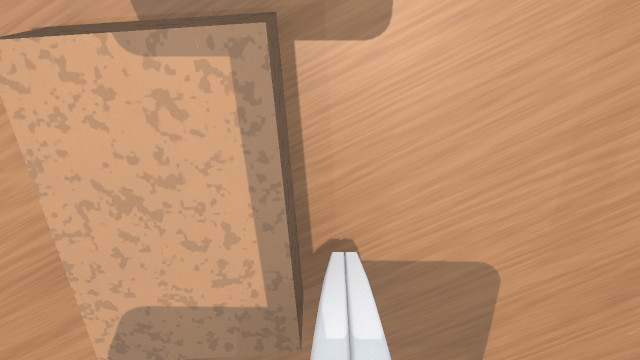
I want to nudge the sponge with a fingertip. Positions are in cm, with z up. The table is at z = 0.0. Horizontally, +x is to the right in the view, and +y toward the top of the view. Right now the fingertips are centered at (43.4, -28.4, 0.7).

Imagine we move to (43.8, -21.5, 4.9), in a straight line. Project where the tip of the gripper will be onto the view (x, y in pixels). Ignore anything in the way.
(383, 90)

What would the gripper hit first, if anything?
Nothing
